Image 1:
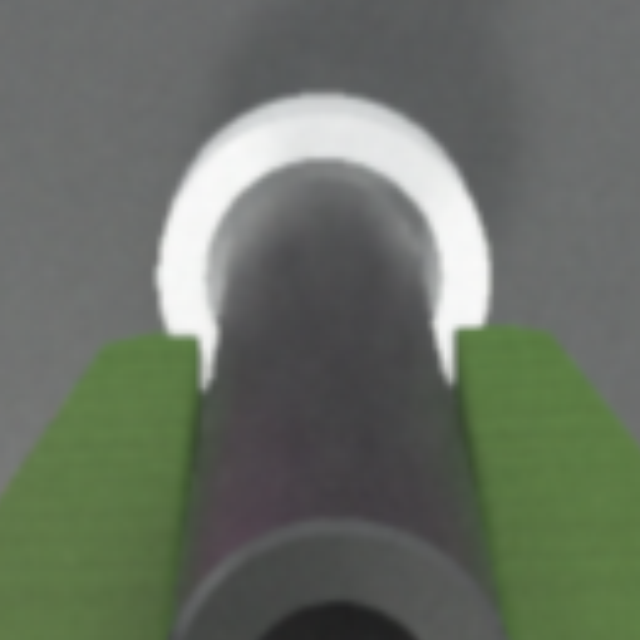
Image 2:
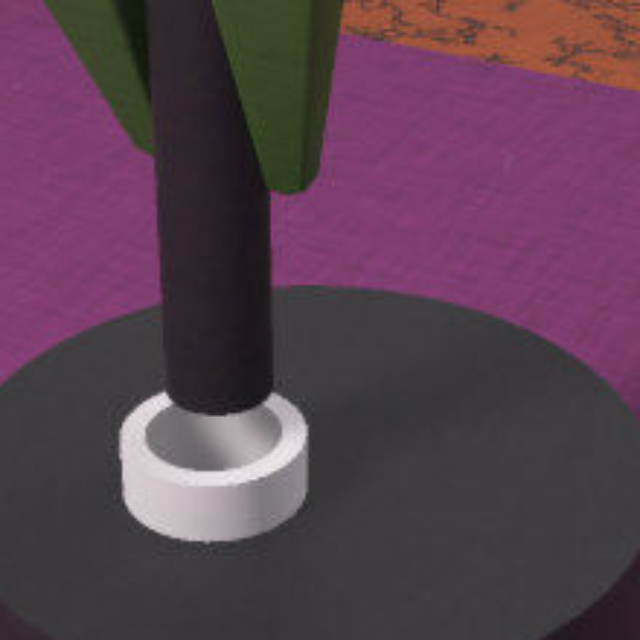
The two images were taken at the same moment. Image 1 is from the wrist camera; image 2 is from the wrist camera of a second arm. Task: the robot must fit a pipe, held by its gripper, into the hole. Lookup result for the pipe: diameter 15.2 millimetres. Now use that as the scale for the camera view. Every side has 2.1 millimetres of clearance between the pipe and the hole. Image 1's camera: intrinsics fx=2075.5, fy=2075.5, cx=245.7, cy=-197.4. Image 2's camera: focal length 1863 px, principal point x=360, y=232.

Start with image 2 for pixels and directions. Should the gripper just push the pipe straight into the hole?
Yes. It's lined up and straight, so guide it straight in.
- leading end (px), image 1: x=323, y=276
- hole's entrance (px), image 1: x=323, y=277
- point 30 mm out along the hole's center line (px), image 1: x=327, y=389
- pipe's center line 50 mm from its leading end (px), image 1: x=332, y=510
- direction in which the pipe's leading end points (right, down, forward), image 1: [0.03, -0.02, 1.00]
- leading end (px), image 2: x=219, y=386
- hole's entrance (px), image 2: x=213, y=432
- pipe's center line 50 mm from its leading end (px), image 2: x=208, y=55
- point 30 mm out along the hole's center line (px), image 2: x=207, y=244
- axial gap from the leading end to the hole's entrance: 7 mm
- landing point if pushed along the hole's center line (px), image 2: x=221, y=426
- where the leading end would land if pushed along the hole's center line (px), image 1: x=323, y=255
